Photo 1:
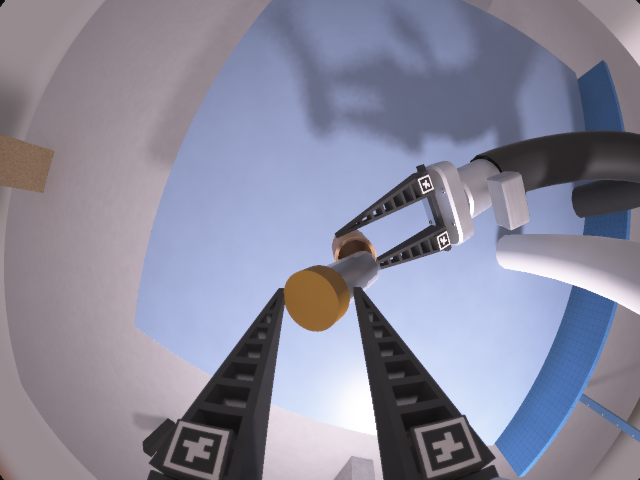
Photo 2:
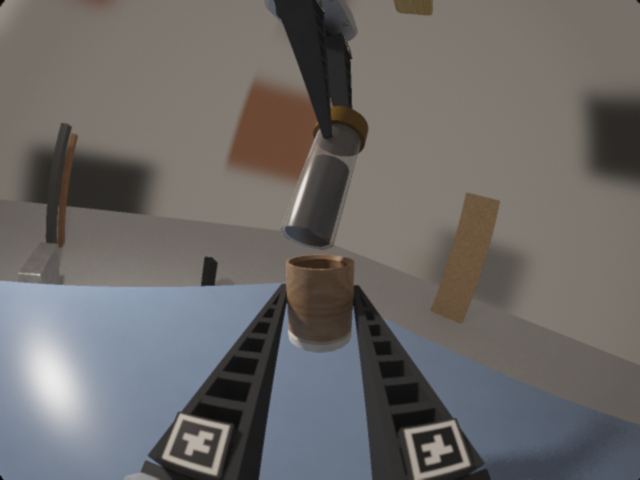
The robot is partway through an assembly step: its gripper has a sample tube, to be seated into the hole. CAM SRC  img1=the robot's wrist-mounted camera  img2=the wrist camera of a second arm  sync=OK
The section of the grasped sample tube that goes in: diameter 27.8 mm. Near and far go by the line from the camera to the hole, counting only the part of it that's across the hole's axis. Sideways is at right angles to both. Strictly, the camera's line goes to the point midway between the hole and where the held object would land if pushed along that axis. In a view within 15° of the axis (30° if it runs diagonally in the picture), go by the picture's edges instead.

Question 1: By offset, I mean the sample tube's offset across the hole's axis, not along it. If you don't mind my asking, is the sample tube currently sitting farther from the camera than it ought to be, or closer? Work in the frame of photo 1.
farther
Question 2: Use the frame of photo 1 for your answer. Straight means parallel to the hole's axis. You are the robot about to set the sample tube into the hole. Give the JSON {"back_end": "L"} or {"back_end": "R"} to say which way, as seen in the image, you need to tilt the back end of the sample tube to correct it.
{"back_end": "R"}
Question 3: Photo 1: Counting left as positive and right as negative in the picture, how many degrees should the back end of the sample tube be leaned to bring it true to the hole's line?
-24°
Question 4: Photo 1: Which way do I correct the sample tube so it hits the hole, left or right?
left
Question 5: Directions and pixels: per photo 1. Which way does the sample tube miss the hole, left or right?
right
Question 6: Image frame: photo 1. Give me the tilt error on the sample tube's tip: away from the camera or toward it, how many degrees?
Away from the camera, 20°
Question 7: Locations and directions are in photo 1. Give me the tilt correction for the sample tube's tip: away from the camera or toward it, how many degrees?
Toward the camera, 20°
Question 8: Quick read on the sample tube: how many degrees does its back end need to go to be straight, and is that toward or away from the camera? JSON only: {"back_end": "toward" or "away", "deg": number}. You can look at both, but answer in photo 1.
{"back_end": "away", "deg": 20}
